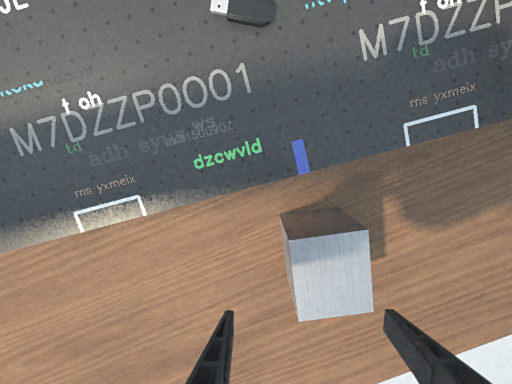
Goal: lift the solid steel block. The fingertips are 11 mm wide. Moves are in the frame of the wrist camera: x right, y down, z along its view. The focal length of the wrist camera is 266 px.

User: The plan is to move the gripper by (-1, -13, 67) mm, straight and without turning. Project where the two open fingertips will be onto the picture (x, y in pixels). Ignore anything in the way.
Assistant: (240, 257) and (337, 257)

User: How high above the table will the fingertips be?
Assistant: 34 mm

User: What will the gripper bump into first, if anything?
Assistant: The solid steel block

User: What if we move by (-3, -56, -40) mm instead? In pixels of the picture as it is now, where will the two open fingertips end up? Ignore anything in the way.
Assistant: (215, 205) and (436, 205)

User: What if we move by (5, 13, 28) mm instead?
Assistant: (246, 320) and (368, 319)
